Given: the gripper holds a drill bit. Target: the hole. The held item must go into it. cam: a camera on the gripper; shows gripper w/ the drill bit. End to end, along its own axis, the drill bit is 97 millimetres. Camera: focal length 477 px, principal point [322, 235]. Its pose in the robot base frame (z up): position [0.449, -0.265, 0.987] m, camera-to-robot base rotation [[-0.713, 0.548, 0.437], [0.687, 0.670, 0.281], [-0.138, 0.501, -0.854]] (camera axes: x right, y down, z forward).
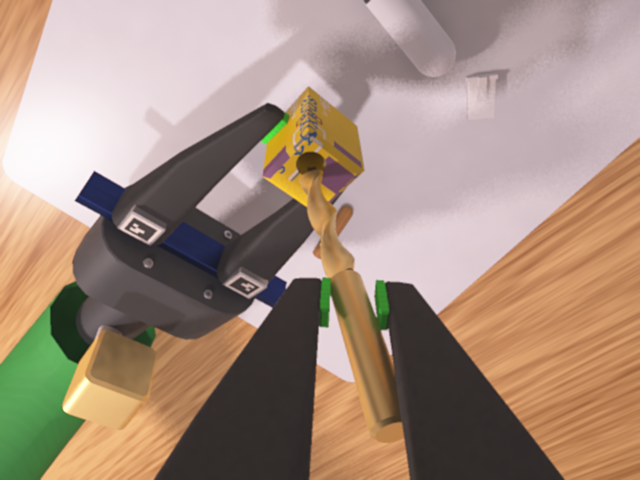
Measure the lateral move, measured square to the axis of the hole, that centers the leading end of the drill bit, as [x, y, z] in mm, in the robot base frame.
[-3.0, -2.9, 0.7]
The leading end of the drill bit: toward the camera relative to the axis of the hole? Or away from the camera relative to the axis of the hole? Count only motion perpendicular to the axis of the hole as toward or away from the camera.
Away
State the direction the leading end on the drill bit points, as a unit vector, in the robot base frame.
[0.13, -0.33, -0.94]
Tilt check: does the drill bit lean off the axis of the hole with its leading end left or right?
Left
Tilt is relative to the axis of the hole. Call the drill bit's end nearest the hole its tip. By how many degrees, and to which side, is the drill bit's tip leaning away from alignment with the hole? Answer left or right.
10 degrees, left
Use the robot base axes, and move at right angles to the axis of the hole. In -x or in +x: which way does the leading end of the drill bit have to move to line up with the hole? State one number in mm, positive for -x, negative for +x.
+3
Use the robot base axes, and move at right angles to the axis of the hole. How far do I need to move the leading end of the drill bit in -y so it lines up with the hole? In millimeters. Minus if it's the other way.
+3
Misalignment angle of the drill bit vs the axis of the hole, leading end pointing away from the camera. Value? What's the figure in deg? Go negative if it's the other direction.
+1
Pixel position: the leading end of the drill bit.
[310, 176]
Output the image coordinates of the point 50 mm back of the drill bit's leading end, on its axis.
[341, 272]
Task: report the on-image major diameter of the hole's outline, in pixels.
30 px
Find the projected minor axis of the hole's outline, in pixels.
26 px
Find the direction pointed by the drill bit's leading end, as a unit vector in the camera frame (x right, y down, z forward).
[-0.19, -0.62, 0.76]
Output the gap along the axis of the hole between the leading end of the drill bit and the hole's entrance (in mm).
1 mm
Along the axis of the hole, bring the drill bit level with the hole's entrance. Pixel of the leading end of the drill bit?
[310, 174]
